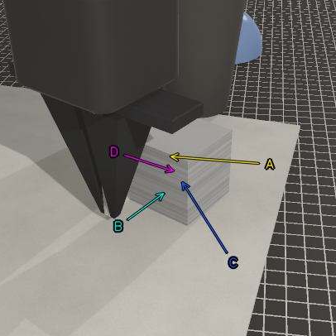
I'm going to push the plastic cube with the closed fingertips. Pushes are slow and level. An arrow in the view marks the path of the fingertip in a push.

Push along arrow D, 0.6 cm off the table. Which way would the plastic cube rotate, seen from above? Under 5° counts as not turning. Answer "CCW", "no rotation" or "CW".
CW

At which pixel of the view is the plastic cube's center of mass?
(179, 165)

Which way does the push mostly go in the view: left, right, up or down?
right

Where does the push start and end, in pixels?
From (124, 155) to (173, 170)
